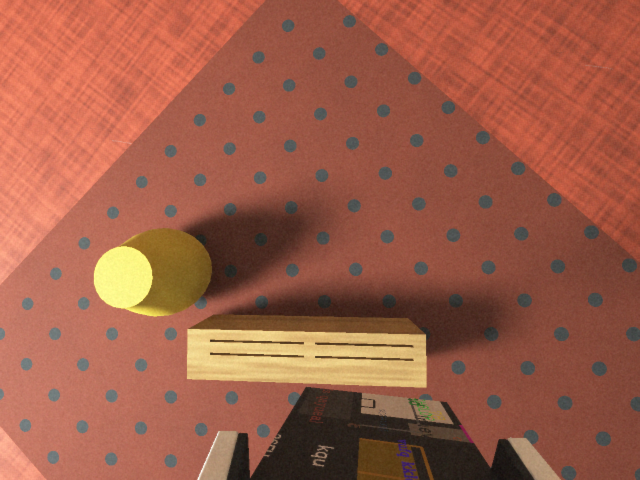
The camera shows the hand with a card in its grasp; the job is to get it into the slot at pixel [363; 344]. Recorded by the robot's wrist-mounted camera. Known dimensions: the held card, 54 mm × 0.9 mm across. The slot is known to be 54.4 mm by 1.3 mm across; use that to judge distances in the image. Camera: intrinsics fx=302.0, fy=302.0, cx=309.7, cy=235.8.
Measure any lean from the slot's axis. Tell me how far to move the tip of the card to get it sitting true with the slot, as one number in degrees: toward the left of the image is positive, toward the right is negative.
5°
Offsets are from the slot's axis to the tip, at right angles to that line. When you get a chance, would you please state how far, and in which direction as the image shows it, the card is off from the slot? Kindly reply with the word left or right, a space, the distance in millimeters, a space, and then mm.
left 2.7 mm
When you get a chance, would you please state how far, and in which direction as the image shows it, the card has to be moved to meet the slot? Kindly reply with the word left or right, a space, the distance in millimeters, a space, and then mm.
right 2.7 mm
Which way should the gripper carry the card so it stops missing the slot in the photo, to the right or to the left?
It should carry it to the right.
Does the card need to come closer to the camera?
Yes.
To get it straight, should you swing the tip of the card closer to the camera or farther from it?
closer
